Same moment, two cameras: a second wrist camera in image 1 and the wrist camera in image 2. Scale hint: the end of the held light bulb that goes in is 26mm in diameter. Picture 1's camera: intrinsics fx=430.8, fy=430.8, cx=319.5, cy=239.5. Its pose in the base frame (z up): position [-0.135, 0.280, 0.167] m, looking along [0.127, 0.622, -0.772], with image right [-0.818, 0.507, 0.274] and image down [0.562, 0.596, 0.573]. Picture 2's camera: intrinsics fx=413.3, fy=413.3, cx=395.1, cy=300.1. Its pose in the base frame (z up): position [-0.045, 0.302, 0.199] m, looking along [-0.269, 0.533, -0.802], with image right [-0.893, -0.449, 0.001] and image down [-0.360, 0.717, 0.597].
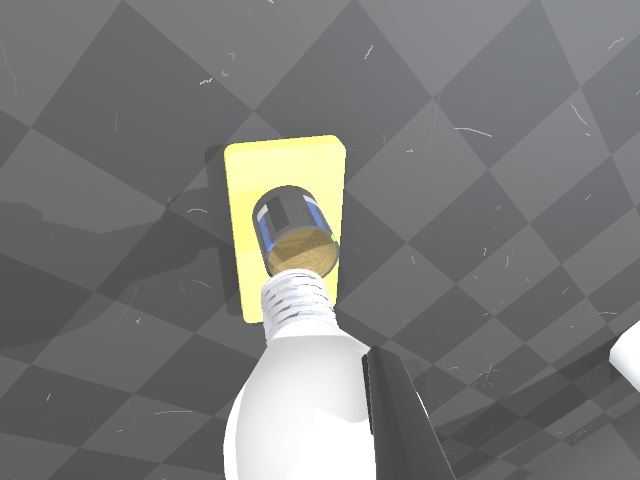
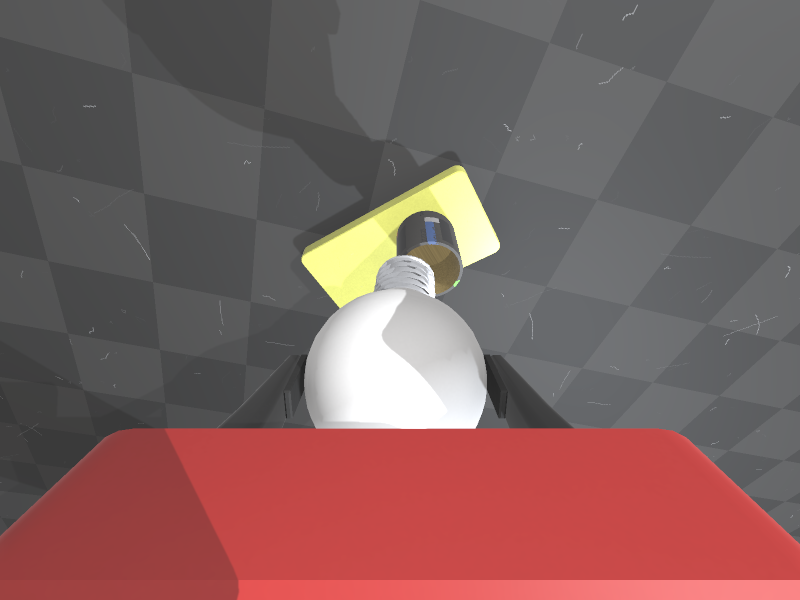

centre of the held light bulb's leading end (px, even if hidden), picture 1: (292, 291)
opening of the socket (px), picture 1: (303, 258)
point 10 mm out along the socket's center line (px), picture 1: (309, 274)
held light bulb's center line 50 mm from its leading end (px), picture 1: (321, 412)
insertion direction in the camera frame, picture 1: [-0.27, -0.57, 0.77]
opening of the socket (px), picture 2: (429, 270)
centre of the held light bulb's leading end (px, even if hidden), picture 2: (405, 279)
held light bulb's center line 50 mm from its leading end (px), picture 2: (397, 358)
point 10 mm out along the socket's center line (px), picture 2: (431, 283)
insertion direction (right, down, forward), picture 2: [0.00, -0.60, 0.80]
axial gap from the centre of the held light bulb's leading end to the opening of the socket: 7.6 mm
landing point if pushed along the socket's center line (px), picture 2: (405, 270)
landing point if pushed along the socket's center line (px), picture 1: (288, 278)
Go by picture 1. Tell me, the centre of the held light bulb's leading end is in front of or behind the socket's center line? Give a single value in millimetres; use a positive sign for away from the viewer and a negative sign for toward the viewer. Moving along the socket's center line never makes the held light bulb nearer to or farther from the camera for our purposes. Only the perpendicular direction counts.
7.5
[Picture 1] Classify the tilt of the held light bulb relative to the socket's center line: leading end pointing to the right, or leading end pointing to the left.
right
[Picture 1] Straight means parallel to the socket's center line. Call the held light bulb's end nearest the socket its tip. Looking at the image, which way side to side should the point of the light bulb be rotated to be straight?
Left
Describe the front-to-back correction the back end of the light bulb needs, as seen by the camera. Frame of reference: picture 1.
Leaning toward the camera
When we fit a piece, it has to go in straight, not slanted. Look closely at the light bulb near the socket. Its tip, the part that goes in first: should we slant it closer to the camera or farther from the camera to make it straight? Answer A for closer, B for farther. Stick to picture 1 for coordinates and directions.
B
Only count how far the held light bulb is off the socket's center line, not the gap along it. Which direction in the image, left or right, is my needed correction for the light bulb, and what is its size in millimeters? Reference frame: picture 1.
Right, 8.1 mm
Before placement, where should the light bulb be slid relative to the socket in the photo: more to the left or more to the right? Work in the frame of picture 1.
It should be slid more to the right.
